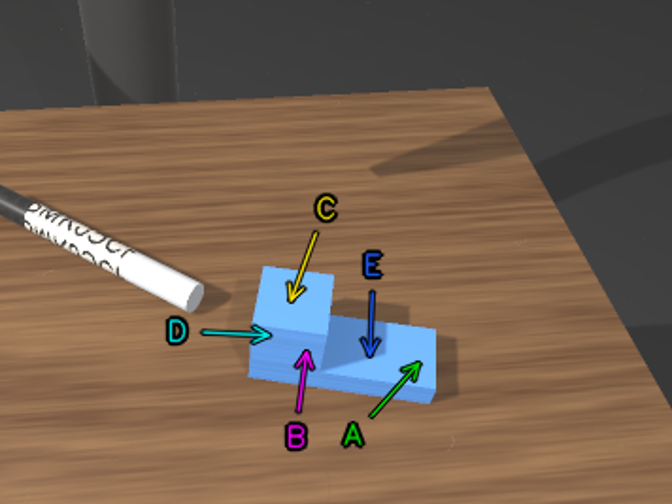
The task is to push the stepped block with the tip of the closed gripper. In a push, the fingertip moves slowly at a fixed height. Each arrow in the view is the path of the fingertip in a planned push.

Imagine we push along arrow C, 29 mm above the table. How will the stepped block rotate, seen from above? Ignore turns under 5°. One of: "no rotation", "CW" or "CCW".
CCW

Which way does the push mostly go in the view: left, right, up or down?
down

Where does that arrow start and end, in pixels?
From [316, 232] to [291, 300]
